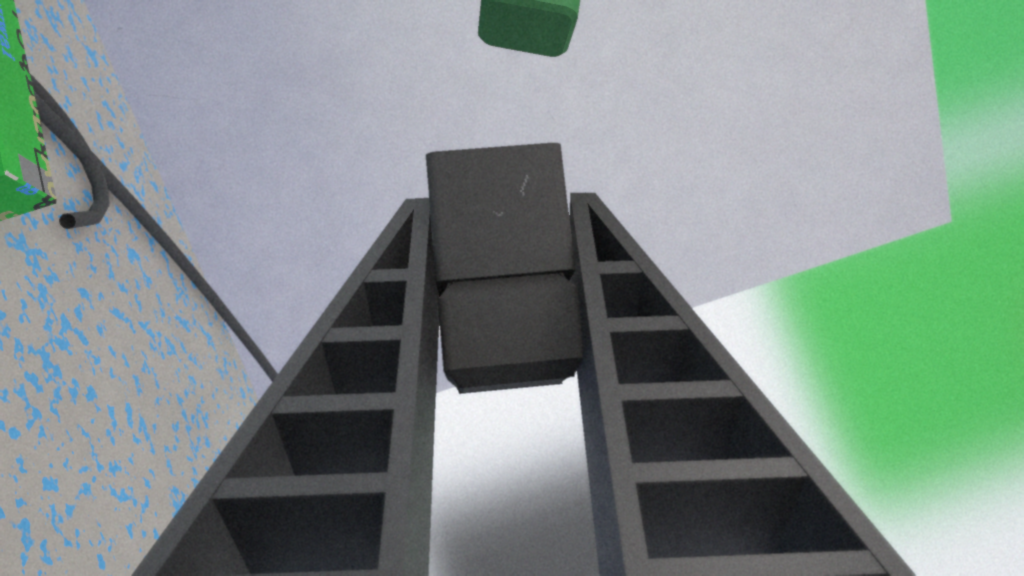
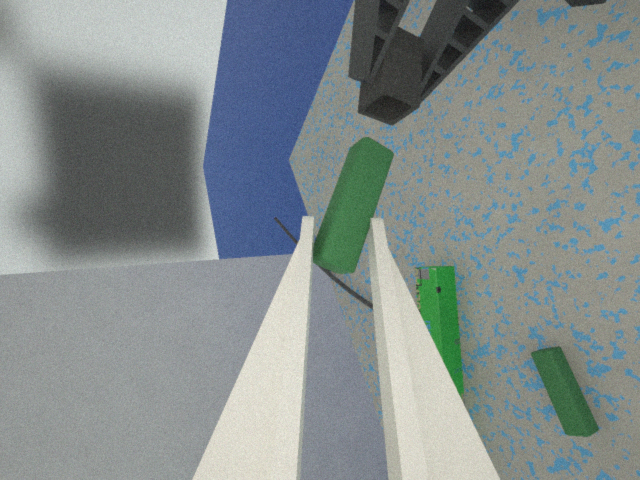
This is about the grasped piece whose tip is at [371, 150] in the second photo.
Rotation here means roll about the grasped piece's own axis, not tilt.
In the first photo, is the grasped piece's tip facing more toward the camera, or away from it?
toward

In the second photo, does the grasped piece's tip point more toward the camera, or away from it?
away

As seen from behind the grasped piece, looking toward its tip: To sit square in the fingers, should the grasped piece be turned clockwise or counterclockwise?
counterclockwise

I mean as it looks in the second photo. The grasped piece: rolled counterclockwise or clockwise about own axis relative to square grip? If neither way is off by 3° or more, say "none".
clockwise
